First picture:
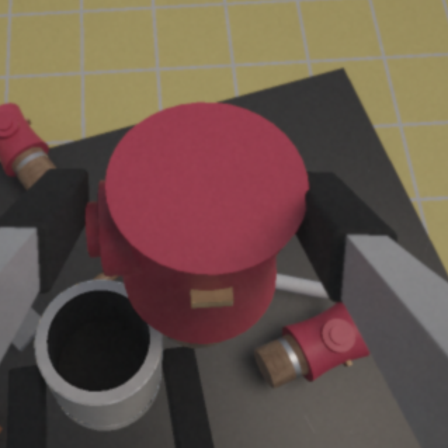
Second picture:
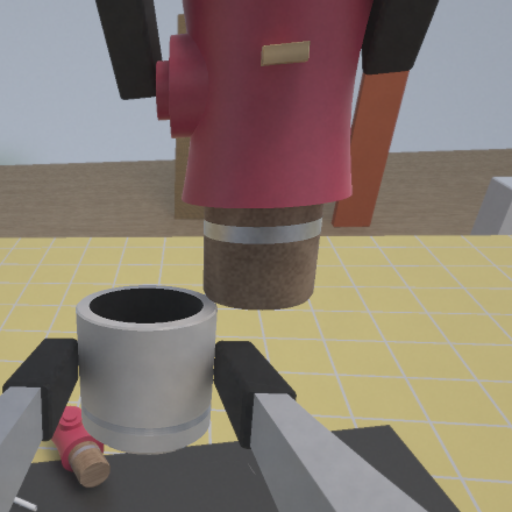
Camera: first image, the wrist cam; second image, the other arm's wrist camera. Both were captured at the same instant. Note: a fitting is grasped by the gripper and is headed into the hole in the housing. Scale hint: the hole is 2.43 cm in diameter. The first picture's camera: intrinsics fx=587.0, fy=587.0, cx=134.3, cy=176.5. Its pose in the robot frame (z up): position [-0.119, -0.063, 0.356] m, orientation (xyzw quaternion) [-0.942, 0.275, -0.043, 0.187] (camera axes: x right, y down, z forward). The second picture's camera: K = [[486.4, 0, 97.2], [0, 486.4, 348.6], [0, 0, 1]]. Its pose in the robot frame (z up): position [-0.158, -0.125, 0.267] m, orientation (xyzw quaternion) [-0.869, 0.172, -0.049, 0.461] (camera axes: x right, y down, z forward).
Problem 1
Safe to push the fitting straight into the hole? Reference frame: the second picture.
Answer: No. Shift the fitting 23.3 mm left and 8.2 mm to the near side. Then guide it straight in.
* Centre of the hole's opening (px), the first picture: x=98, y=338
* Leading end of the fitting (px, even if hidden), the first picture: x=196, y=302
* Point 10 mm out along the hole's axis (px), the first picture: x=94, y=323
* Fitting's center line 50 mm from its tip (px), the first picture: x=204, y=197
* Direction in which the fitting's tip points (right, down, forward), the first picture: [0.06, 0.53, 0.85]
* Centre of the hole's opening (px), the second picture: x=145, y=303
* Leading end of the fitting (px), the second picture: x=256, y=293
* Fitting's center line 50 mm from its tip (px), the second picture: x=274, y=21
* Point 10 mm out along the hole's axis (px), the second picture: x=145, y=257
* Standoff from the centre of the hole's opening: 0.6 mm
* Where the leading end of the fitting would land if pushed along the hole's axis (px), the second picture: x=256, y=295
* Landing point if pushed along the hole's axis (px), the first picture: x=195, y=302
